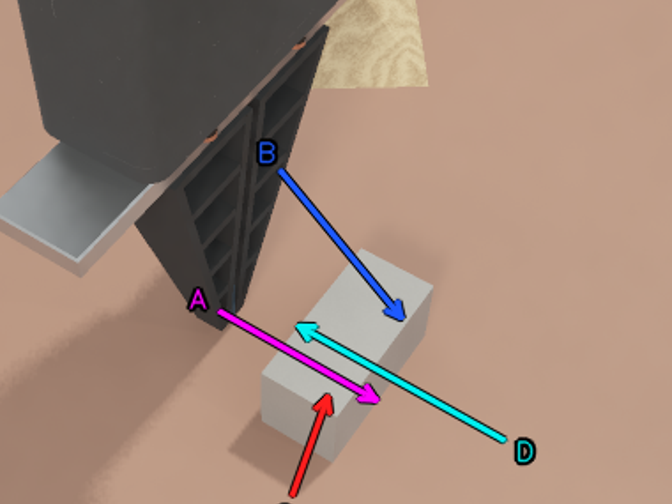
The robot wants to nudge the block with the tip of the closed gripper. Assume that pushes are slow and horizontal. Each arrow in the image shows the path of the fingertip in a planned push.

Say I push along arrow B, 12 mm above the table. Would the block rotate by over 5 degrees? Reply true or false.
true
